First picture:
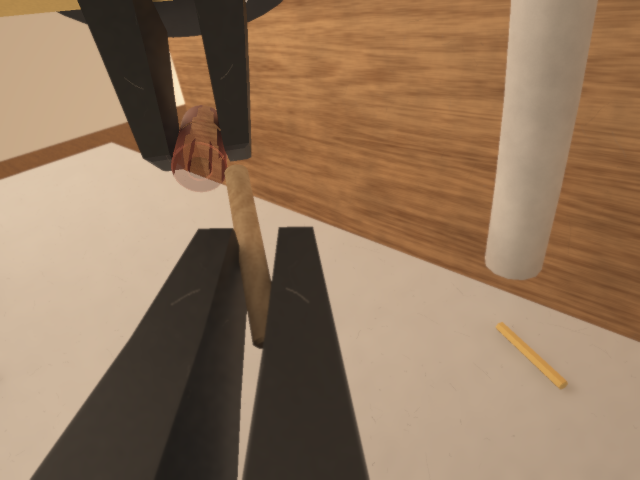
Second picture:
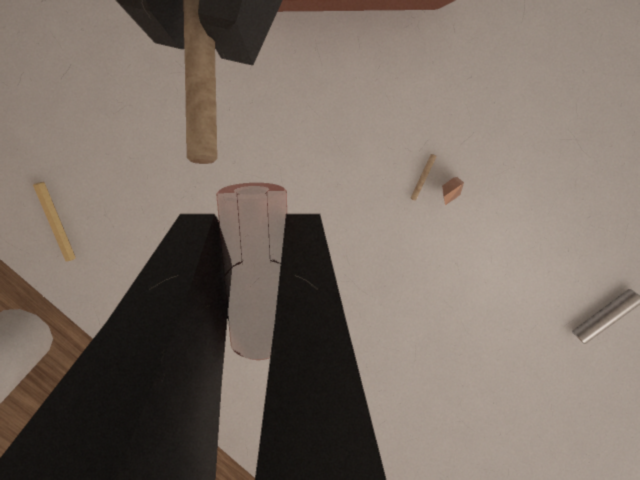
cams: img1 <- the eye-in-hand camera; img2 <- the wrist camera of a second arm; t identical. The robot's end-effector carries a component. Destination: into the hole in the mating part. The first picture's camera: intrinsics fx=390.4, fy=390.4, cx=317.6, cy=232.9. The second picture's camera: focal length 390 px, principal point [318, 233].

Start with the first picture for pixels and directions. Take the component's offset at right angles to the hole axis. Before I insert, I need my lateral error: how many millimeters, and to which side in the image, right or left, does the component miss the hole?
7.8 mm, right
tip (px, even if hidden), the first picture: [236, 171]
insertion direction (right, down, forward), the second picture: [0.00, 0.94, 0.35]
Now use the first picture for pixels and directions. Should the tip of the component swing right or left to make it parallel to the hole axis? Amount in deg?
right, 6°
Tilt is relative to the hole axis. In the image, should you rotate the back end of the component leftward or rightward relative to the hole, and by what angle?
Leftward, 6°
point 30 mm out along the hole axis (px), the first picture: [192, 241]
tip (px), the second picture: [202, 161]
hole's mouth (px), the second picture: [251, 190]
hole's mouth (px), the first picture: [199, 168]
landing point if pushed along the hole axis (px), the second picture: [205, 190]
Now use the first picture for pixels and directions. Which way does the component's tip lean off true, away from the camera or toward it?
Toward
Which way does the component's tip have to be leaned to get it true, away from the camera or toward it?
Away
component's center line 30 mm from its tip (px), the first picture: [258, 292]
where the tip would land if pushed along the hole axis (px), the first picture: [235, 162]
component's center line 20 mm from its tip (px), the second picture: [199, 45]
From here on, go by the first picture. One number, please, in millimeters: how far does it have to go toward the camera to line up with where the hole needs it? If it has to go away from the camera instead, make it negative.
-2.0 mm
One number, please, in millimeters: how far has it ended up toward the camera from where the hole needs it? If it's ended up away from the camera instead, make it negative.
+2.0 mm
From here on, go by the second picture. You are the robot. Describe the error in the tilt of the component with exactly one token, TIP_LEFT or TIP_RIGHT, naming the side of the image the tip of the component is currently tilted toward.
TIP_LEFT
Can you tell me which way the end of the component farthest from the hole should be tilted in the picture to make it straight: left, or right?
Left
